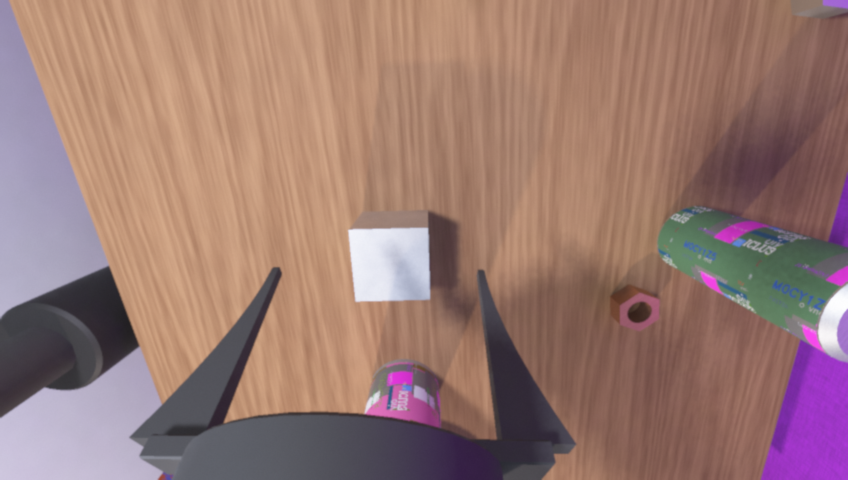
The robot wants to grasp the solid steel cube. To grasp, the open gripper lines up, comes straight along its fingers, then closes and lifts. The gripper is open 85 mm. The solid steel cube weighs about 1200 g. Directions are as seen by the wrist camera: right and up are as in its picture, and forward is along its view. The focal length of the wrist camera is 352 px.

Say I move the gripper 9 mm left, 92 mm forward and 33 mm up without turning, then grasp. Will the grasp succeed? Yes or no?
No

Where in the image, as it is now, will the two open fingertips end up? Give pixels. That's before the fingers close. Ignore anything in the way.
(322, 211) and (444, 212)

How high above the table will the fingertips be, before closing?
42 mm

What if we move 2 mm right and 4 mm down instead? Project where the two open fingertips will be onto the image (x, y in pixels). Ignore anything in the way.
(286, 280) and (482, 282)
